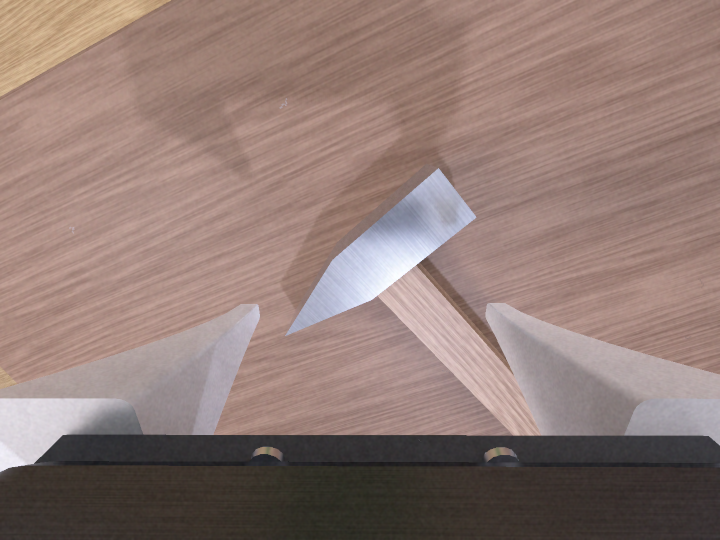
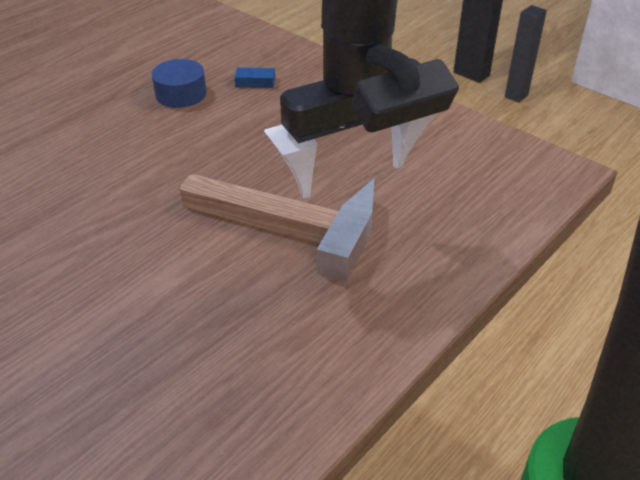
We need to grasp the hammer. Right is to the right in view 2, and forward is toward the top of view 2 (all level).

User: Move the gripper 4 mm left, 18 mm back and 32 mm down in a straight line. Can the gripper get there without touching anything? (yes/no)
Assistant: yes
